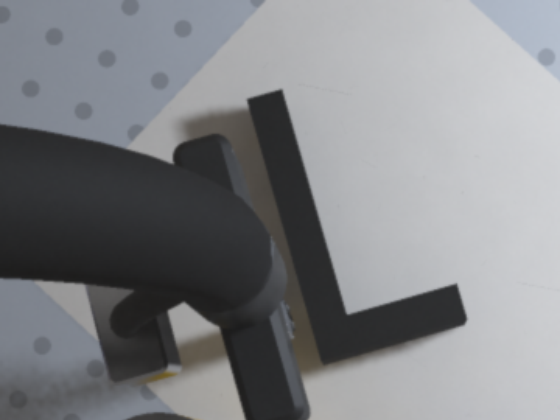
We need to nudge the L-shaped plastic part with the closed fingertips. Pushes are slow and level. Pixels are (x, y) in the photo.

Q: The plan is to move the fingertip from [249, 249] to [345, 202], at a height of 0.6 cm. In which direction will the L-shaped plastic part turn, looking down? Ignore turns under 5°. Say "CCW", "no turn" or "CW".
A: CW

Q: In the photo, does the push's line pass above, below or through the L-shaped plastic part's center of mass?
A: Above it

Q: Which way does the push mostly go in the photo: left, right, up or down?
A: right
